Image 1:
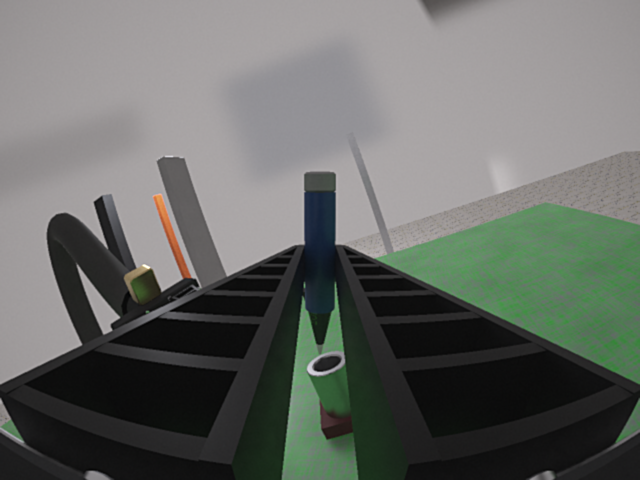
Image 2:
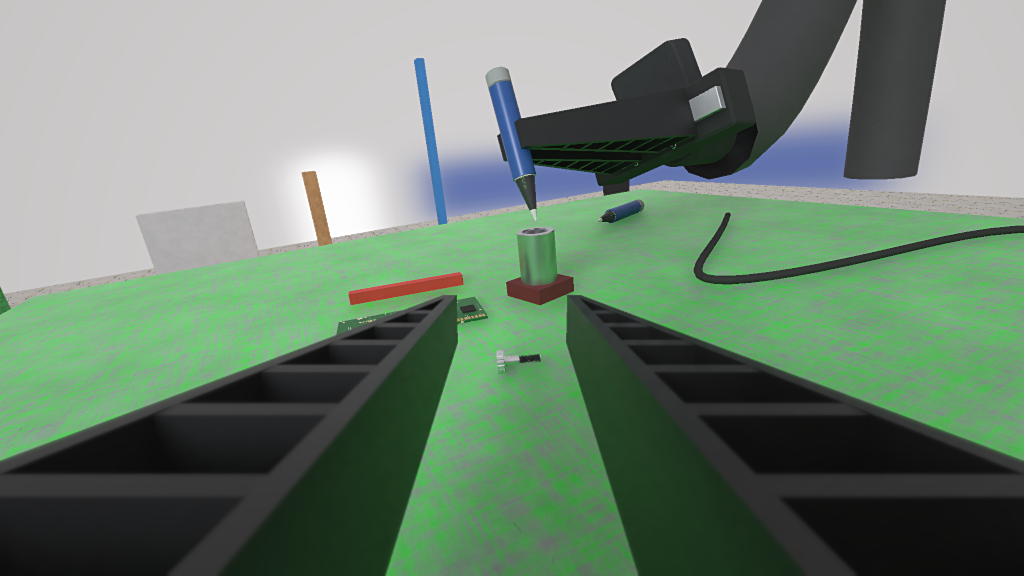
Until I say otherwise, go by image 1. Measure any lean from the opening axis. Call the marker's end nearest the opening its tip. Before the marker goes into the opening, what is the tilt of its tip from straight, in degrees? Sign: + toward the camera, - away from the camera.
-6.9°
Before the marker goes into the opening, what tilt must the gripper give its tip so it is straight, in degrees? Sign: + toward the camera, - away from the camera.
+6.9°
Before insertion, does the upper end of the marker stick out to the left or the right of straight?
right
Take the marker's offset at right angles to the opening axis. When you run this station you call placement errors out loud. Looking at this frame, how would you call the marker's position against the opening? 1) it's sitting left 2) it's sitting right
1
